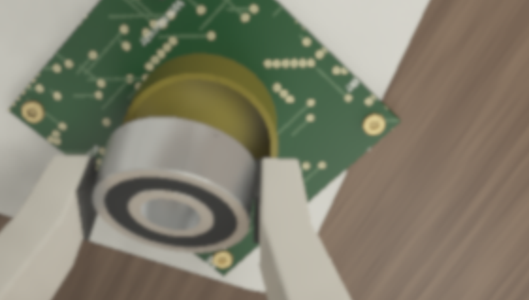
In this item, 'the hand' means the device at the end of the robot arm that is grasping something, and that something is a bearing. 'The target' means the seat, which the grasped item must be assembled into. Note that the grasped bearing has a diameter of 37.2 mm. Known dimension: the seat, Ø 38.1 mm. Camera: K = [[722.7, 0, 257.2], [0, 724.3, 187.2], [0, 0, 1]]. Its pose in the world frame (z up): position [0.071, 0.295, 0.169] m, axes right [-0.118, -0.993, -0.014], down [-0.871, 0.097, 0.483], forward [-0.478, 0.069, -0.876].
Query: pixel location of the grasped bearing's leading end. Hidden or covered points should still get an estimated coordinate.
[181, 165]
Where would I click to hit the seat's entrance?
[198, 148]
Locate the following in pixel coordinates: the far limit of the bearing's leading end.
[174, 203]
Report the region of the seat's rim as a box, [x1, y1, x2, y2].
[126, 79, 271, 210]
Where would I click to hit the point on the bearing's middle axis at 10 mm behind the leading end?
[174, 200]
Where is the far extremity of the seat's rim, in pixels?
[185, 209]
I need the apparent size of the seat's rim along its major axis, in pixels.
145 px
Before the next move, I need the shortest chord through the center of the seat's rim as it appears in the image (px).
130 px
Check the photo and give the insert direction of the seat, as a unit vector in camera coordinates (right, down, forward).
[0.01, -0.48, 0.88]
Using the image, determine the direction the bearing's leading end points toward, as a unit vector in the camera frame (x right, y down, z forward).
[0.13, -0.83, 0.54]
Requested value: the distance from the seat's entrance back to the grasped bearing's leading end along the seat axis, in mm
14.2 mm
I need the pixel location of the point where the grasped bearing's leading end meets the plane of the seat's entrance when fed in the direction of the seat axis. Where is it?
[187, 141]
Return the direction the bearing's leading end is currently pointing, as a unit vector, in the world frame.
[0.45, -0.17, -0.88]
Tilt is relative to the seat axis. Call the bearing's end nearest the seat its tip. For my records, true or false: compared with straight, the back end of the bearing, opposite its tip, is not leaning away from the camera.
False
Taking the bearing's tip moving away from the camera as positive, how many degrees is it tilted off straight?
-29°
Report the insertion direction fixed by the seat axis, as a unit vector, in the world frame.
[0.00, 0.00, -1.00]
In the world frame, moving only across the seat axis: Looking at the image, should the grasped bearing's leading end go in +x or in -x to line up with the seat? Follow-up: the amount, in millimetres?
-x, 2.4 mm
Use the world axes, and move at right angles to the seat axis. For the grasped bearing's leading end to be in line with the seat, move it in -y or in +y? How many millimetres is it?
-y, 2.6 mm
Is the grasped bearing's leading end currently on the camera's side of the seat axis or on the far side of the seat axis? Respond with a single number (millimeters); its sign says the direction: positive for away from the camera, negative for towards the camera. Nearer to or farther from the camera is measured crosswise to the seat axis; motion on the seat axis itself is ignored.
-1.4
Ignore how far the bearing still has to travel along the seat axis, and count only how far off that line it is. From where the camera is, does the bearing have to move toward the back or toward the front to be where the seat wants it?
back
